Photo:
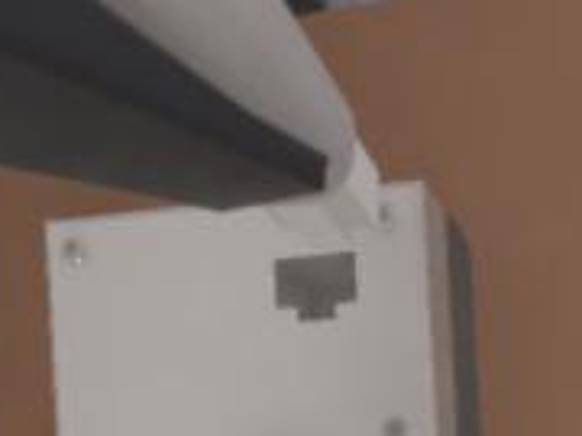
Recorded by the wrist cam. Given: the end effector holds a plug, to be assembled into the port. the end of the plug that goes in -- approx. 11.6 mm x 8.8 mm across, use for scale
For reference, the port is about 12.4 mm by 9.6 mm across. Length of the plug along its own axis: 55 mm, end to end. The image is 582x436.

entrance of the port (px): [315, 280]
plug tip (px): [332, 204]

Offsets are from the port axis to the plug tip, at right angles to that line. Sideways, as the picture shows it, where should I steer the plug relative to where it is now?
Further left

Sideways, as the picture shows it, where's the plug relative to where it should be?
Too far right

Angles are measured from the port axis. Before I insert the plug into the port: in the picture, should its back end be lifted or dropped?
Dropped

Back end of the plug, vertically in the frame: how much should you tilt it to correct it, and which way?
4°, down
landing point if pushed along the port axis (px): [394, 271]
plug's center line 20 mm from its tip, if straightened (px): [273, 140]

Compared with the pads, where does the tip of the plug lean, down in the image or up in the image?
down

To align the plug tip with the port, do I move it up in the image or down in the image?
down

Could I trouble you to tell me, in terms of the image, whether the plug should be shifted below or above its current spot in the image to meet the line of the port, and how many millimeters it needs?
Below, 1 mm

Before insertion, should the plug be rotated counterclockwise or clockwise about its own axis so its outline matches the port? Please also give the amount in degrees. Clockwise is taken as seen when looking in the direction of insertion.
2° counterclockwise
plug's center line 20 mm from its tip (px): [272, 127]
